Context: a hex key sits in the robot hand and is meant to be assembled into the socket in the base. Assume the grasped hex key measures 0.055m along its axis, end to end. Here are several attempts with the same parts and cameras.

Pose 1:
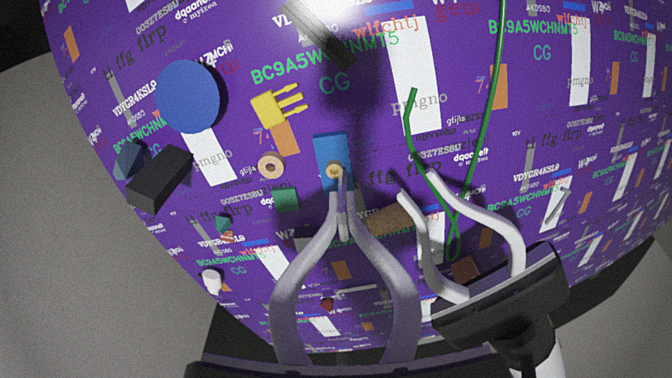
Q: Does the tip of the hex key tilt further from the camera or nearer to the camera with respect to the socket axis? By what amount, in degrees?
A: 5 deg further

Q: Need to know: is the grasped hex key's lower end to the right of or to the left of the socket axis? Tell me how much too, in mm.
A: 6.3 mm right
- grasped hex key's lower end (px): (342,172)

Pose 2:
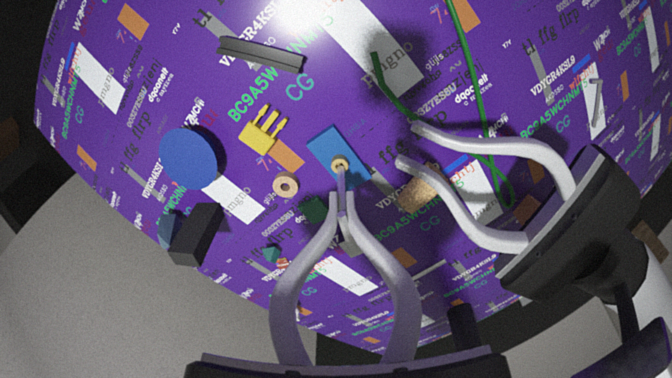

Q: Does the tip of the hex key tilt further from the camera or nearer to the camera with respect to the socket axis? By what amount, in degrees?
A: 2 deg nearer

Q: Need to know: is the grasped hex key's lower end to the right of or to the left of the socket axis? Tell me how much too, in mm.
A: 0.8 mm right
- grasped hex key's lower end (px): (340,168)

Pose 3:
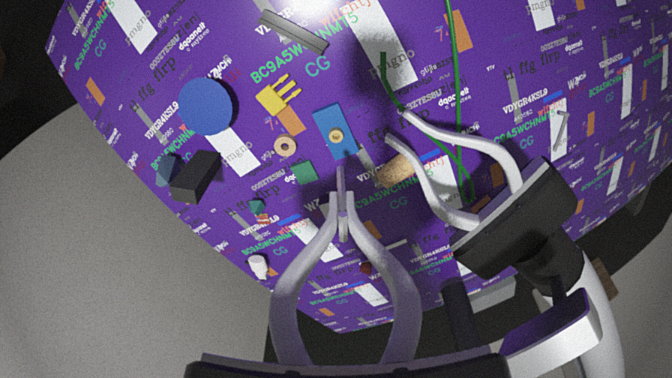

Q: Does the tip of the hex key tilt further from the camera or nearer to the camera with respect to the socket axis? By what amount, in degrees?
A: 0 deg

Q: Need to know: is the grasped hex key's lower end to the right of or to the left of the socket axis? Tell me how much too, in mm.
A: 2.6 mm right
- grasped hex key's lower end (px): (340,168)

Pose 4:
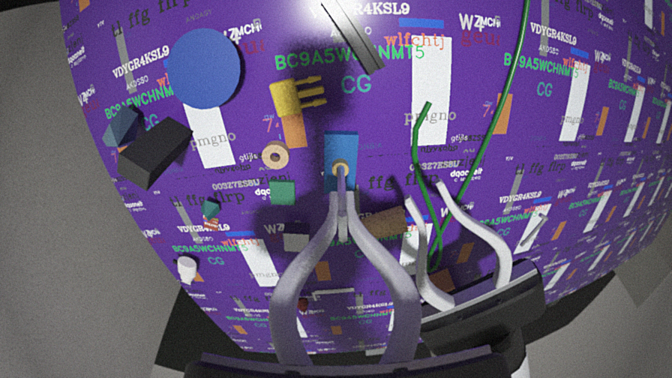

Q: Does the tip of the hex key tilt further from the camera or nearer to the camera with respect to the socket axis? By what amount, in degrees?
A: 2 deg nearer

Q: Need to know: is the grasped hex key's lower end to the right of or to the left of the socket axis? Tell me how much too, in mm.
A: 0.4 mm right
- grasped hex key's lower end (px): (340,168)

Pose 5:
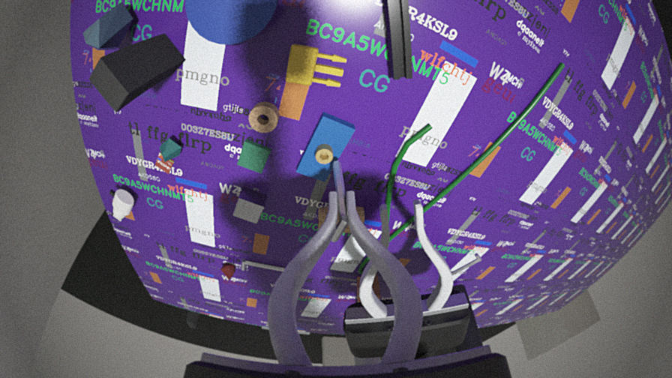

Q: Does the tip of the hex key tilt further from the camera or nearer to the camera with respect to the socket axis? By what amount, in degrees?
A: 5 deg nearer

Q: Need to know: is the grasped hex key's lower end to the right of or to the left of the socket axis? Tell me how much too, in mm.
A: 8.8 mm right
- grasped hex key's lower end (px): (336,163)

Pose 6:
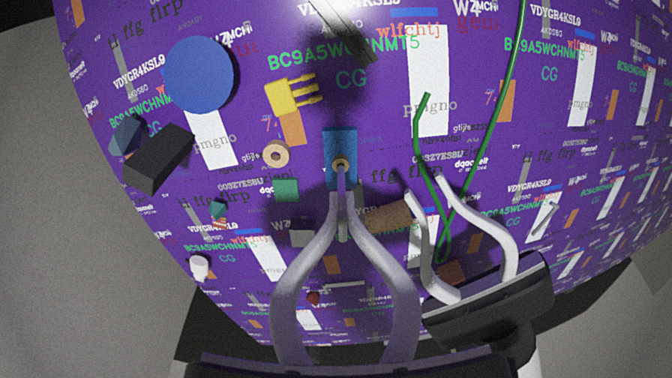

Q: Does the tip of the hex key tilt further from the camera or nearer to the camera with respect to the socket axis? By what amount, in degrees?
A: 0 deg

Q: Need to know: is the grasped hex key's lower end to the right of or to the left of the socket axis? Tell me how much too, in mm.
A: 0.0 mm
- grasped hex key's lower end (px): (340,168)

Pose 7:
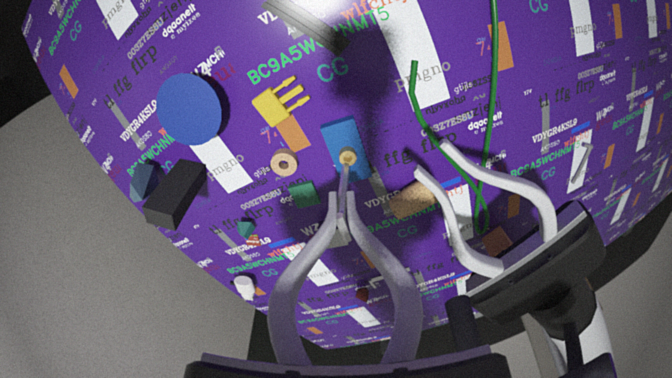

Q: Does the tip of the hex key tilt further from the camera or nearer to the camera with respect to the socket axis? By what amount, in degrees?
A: 2 deg nearer

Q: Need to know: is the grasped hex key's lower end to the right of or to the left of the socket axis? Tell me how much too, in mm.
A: 1.9 mm left
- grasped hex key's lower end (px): (345,166)
